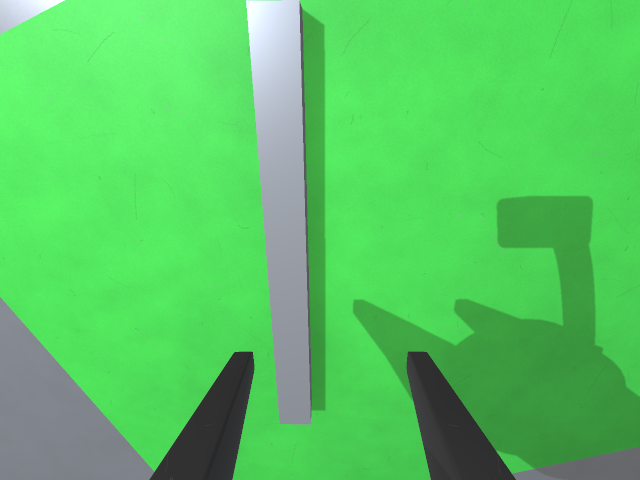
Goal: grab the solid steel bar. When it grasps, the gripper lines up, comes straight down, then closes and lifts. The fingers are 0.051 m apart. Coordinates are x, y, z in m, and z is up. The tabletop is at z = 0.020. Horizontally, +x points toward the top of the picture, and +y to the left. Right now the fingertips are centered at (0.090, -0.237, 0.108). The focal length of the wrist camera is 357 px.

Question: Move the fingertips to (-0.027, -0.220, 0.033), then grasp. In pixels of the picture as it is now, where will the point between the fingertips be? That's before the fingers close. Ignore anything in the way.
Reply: (301, 415)

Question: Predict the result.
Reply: It swings in the fingers, since they grip too far from its center of mass.

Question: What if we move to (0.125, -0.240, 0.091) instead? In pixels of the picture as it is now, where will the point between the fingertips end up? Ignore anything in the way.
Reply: (341, 243)

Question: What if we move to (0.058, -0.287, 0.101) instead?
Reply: (459, 414)

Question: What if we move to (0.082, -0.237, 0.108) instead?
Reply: (329, 377)

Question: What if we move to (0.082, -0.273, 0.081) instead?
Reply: (419, 328)
